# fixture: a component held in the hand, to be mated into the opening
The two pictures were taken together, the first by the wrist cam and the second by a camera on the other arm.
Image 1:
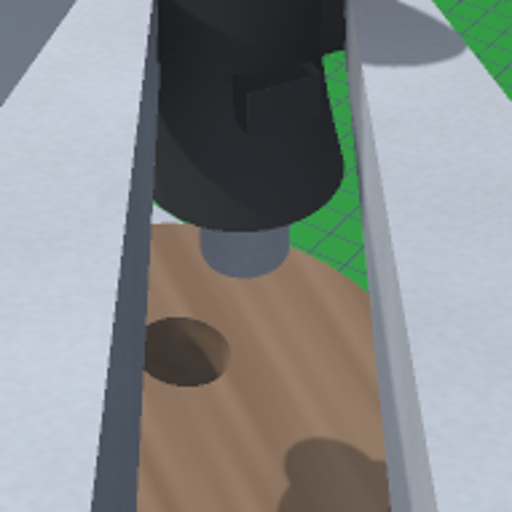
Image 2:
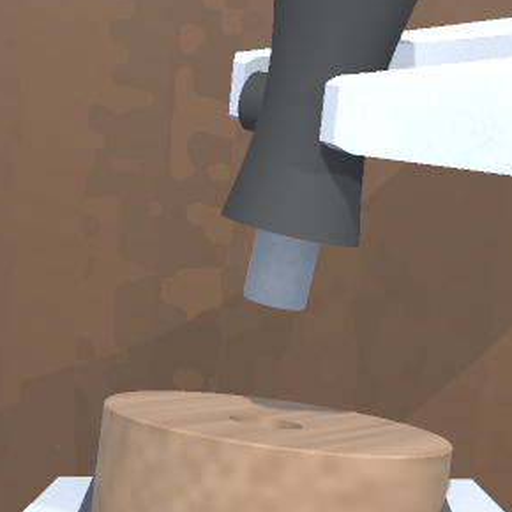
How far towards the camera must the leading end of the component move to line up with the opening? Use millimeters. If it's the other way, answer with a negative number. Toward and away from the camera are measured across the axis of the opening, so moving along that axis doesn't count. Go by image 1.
-1.8

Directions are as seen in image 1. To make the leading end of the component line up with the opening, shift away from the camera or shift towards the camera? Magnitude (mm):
Away, 1.8 mm

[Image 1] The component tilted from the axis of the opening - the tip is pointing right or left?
Right
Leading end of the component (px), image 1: (245, 249)
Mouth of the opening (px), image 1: (182, 351)
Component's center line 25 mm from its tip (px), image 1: (240, 46)
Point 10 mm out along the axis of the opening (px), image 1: (193, 279)
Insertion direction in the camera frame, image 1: [-0.13, 0.88, 0.46]
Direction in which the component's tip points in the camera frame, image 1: [0.01, 0.88, 0.47]
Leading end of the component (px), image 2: (273, 302)
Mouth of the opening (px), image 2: (265, 422)
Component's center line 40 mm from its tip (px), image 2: (338, 17)
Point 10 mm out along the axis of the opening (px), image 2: (275, 351)
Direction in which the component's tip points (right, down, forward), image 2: [-0.22, 0.95, 0.20]
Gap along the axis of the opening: 16.5 mm
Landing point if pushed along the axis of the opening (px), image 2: (258, 416)
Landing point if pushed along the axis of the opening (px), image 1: (224, 370)

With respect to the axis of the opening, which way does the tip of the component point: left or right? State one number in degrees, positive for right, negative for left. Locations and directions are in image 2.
-5.3

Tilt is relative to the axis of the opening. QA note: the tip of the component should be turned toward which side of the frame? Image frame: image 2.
Right
